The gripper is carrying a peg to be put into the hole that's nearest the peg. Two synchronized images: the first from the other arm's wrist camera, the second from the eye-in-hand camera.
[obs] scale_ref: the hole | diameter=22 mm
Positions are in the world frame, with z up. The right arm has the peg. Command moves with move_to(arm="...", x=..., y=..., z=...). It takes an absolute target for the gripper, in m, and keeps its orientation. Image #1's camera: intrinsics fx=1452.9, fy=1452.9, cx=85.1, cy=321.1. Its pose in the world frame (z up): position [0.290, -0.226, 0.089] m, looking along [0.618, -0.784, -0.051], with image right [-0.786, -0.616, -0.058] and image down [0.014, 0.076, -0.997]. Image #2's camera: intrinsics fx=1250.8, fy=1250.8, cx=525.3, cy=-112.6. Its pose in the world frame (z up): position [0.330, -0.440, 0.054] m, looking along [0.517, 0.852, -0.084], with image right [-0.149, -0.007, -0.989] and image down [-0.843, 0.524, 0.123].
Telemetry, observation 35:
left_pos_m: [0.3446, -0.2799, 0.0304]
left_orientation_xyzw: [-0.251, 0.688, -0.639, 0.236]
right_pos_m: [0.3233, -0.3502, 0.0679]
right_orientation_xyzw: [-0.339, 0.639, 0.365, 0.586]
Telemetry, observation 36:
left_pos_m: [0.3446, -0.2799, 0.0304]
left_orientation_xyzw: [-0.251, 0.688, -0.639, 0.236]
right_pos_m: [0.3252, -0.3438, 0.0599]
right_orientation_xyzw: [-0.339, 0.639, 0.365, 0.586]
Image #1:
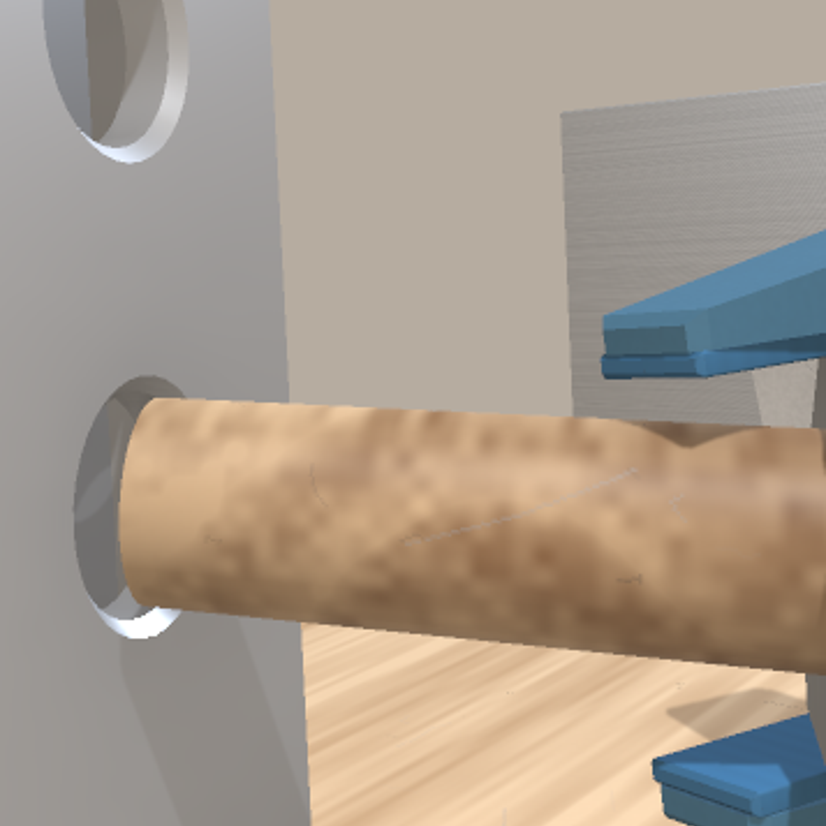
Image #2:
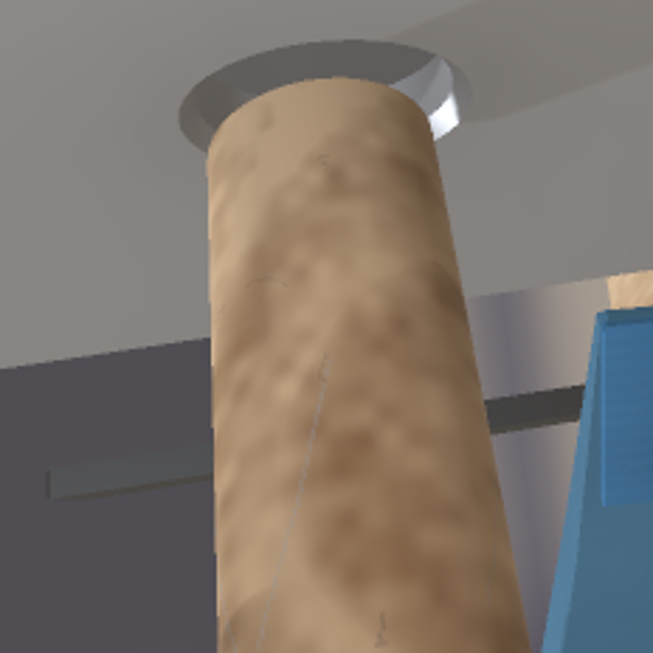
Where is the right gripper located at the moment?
[0.3252, -0.3438, 0.0599]
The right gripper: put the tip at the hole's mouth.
move_to(arm="right", x=0.3278, y=-0.3464, z=0.0588)
